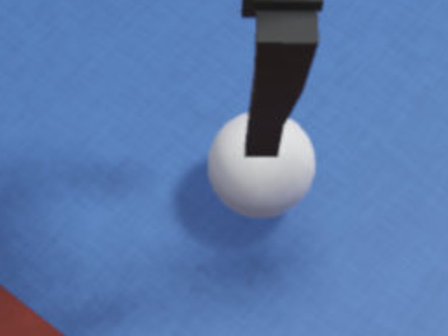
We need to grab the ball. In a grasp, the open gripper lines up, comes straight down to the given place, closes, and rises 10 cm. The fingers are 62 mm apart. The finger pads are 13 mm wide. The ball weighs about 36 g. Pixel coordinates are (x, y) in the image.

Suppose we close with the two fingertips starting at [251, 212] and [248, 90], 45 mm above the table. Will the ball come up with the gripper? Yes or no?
No
